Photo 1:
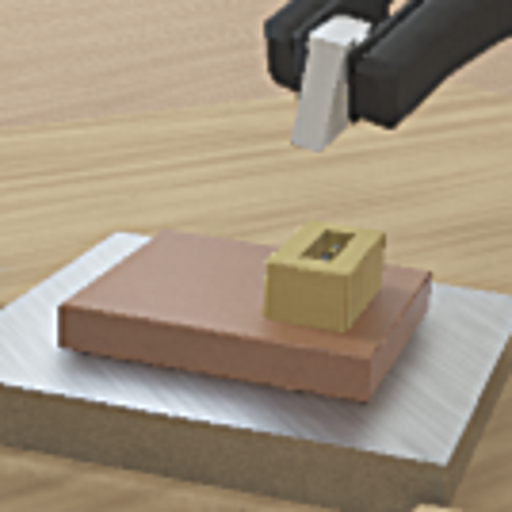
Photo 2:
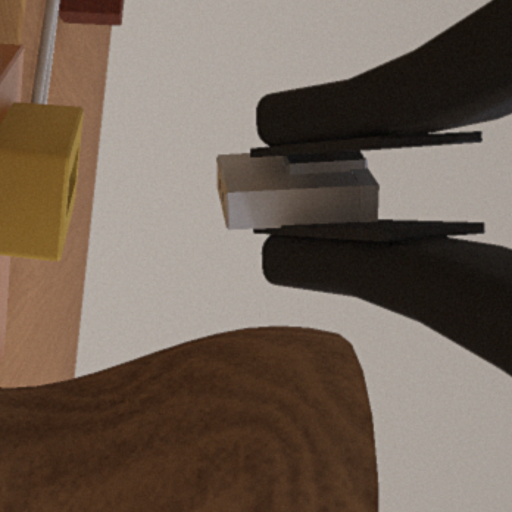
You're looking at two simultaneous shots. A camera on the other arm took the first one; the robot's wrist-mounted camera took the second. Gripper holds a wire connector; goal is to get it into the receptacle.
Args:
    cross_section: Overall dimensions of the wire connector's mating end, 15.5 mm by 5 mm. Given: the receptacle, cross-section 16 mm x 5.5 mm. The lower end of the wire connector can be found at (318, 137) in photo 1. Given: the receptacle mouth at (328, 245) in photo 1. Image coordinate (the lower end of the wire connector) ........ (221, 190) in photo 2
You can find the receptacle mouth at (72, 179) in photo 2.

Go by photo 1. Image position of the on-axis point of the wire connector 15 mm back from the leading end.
(338, 44)
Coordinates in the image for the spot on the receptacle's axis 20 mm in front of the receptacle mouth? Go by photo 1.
(337, 125)
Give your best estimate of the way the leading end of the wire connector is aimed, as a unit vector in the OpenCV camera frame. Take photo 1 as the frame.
[-0.22, 0.89, 0.39]
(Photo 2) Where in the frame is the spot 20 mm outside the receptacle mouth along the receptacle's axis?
(232, 194)
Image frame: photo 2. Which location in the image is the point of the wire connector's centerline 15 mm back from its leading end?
(344, 184)
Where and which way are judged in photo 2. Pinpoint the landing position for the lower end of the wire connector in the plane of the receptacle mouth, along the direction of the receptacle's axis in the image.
(75, 177)
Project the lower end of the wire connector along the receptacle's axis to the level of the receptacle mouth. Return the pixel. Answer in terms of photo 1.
(310, 253)
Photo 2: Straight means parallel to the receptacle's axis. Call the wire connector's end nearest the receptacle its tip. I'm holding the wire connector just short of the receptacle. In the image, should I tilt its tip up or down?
Up
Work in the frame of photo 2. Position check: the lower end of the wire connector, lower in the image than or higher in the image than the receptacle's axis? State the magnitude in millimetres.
0 mm
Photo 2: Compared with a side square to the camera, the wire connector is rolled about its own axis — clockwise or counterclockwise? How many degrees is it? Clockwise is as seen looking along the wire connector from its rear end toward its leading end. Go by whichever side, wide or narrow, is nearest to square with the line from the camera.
counterclockwise, 20°
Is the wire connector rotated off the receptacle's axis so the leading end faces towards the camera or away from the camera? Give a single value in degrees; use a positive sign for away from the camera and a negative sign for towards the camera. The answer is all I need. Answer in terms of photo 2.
1
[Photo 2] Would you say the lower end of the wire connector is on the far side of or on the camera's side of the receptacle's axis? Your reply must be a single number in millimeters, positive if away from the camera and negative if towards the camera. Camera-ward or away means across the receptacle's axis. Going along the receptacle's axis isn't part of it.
6
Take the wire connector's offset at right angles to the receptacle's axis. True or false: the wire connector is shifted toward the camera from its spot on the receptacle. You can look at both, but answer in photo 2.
False
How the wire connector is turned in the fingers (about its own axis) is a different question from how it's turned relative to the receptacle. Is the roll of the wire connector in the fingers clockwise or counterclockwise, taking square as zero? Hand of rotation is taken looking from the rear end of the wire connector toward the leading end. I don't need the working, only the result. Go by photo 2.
counterclockwise
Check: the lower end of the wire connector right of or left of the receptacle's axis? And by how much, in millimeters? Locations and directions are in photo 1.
left, 3 mm
